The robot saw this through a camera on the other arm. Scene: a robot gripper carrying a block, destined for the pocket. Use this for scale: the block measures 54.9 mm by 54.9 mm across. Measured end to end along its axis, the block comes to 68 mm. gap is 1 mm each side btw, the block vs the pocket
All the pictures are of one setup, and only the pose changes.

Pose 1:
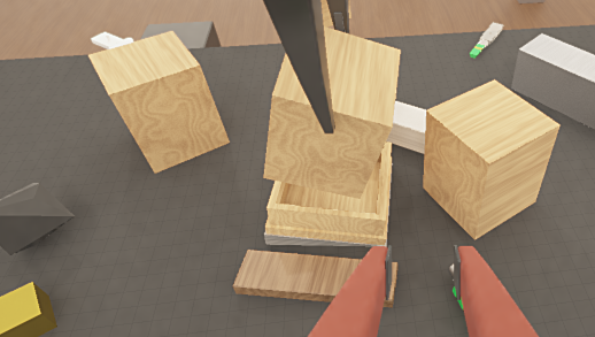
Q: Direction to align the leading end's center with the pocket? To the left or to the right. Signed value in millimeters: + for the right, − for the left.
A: +9
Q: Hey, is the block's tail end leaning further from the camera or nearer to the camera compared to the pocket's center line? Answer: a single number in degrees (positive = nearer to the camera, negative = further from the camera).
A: +10
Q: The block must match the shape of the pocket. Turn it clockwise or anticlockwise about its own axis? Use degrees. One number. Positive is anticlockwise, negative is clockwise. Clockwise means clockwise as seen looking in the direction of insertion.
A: 0
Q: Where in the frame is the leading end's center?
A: (320, 151)
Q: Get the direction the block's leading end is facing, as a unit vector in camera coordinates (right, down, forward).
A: [-0.33, 0.52, 0.79]

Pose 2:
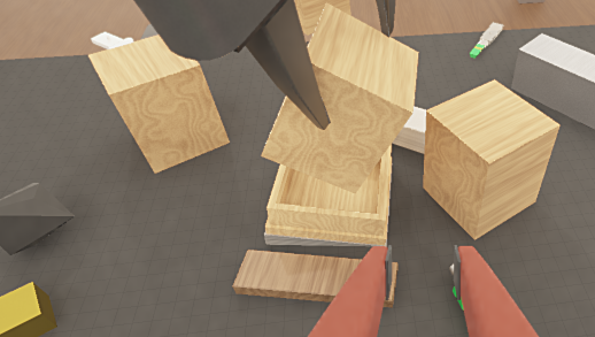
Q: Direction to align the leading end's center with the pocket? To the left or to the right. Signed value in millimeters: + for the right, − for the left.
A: +10
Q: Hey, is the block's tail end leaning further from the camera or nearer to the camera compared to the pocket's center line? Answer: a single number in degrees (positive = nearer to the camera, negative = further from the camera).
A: +3
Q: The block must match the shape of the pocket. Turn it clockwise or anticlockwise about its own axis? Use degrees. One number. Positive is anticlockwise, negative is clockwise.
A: +2
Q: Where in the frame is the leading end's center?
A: (319, 142)
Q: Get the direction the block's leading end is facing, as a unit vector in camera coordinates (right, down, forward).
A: [-0.50, 0.58, 0.65]

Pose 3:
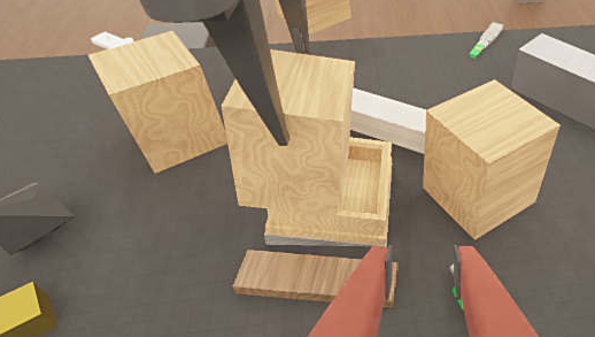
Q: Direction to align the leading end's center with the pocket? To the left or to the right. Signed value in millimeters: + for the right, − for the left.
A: +22
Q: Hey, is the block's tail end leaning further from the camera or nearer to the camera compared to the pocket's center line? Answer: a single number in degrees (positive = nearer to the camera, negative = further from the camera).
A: -2
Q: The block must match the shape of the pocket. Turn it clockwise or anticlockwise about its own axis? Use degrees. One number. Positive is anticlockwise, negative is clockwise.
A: 0
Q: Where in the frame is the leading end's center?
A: (298, 177)
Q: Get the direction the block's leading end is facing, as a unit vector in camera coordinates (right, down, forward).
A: [-0.16, 0.70, 0.70]

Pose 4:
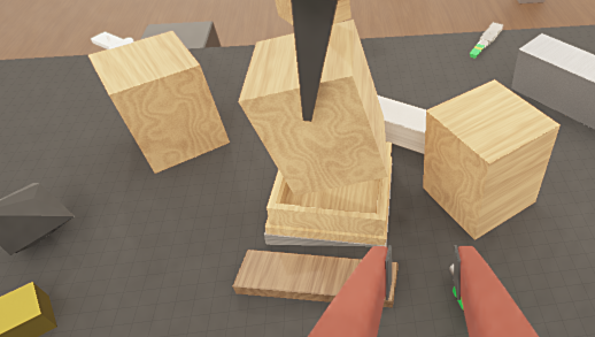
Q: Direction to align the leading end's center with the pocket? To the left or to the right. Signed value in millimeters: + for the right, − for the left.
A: -4
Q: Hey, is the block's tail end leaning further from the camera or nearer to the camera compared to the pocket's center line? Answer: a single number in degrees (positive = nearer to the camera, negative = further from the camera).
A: -2
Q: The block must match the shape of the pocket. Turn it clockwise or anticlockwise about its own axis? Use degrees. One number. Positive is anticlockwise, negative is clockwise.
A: -6
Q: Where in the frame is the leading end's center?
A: (342, 154)
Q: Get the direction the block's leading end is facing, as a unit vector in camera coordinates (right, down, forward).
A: [0.19, 0.66, 0.72]

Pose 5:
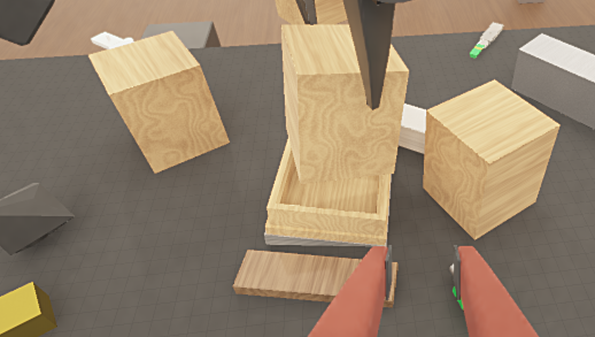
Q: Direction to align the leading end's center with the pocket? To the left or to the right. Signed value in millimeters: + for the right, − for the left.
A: -2
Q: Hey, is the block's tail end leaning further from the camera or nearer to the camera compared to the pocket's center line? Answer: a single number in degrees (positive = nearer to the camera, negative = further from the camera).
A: -6
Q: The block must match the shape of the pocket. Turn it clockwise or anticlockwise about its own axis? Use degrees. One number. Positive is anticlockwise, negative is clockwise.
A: -20
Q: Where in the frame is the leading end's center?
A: (338, 150)
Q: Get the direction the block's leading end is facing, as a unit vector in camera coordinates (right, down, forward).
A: [-0.15, 0.74, 0.65]
